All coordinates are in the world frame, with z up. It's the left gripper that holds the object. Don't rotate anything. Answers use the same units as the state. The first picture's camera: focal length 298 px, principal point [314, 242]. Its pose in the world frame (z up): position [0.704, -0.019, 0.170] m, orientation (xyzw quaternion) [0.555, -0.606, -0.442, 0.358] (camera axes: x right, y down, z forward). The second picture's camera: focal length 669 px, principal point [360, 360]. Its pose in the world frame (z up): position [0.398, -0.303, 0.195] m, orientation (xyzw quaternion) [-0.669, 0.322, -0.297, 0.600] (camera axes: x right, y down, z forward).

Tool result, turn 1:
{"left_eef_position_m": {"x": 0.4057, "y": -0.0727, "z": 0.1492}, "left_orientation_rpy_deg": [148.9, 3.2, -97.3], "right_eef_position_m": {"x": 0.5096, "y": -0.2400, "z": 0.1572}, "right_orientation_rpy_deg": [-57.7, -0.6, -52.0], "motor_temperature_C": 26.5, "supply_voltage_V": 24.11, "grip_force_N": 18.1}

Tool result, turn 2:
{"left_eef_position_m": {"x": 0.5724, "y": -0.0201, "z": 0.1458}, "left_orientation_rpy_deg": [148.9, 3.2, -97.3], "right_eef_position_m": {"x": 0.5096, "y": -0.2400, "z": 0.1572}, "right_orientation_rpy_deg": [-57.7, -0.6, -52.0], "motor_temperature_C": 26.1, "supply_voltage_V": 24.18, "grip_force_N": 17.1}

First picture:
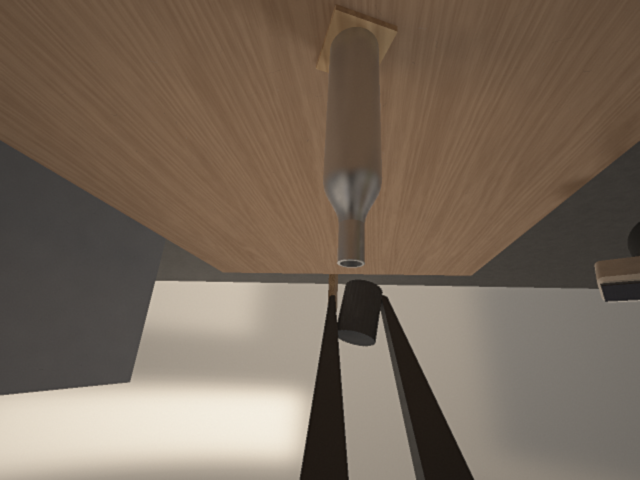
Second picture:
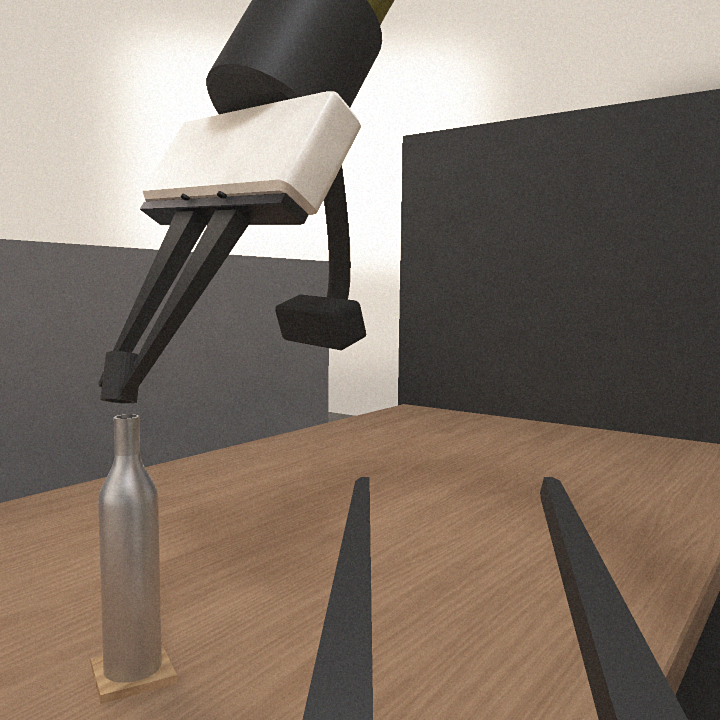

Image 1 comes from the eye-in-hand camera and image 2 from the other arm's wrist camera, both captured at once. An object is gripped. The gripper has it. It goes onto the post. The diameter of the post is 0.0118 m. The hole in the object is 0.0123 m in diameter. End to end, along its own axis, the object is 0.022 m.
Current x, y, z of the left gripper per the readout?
{"x": 0.5724, "y": -0.0201, "z": 0.1458}
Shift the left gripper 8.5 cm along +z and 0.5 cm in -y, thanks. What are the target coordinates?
{"x": 0.5724, "y": -0.0251, "z": 0.2308}
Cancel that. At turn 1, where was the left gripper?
{"x": 0.4057, "y": -0.0727, "z": 0.1492}
